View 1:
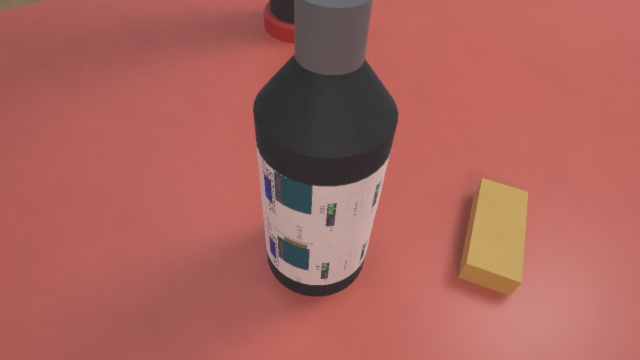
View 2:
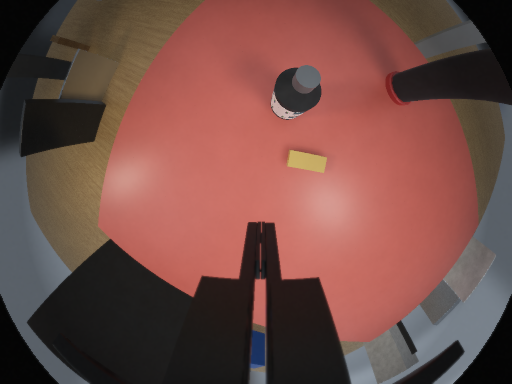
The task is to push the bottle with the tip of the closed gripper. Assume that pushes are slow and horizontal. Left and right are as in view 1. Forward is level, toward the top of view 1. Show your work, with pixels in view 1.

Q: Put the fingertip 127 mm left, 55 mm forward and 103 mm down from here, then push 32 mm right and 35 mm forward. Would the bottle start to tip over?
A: Center of mass: (320, 181)
Path: (270, 45) to (360, 2)
The push is 162 mm up, and the edge of the base is 32 mm past the center of mass.
Tipping takes table friction over about 0.2, and most tables have more.
Answer: Yes.
